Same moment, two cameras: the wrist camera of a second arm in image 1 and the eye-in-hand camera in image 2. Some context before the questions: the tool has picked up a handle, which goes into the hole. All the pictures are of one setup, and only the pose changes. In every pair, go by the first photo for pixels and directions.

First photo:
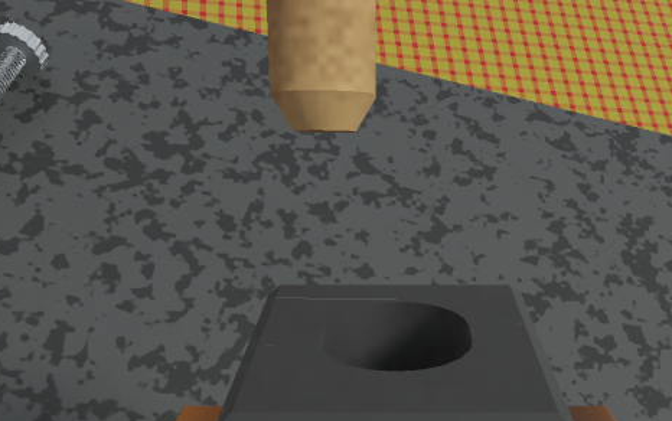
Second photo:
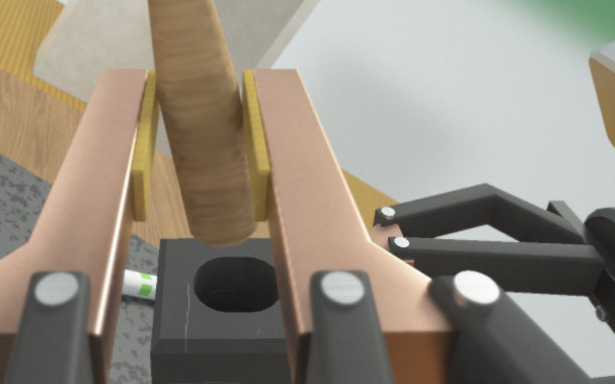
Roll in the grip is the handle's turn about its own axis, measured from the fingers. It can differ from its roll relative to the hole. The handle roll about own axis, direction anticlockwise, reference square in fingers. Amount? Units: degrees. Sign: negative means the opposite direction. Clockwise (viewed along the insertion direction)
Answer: 0.0
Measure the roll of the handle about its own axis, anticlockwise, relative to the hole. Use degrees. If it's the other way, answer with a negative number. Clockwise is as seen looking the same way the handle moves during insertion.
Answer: 0.0
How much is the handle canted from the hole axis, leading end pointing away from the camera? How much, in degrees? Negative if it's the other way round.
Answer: -10.1
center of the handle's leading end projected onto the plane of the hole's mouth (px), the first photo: (332, 322)

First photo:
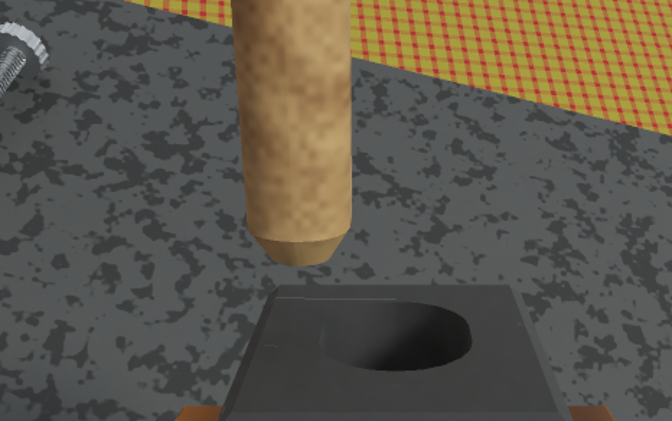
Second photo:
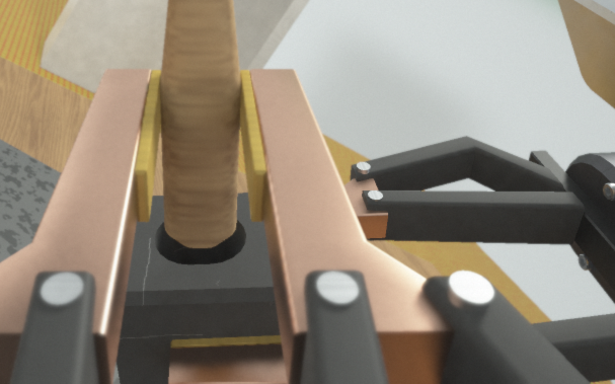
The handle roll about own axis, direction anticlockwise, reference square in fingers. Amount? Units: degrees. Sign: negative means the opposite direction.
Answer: 0.0
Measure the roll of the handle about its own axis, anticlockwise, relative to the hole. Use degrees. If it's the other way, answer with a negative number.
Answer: 0.0
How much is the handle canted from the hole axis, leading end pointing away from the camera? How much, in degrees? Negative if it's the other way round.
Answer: 2.4
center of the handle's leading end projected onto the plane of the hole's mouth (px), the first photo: (306, 334)

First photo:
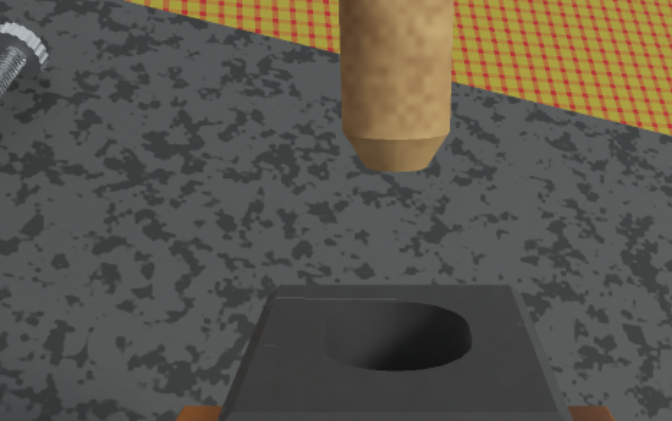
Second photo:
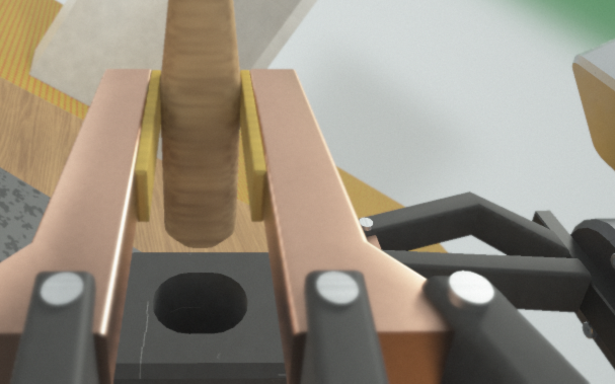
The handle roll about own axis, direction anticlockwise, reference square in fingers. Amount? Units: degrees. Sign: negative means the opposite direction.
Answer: 0.0
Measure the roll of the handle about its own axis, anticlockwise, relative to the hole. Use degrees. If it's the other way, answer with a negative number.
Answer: 0.0
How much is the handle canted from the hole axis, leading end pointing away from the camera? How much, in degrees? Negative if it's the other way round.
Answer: 0.0
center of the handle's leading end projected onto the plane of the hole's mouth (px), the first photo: (395, 333)
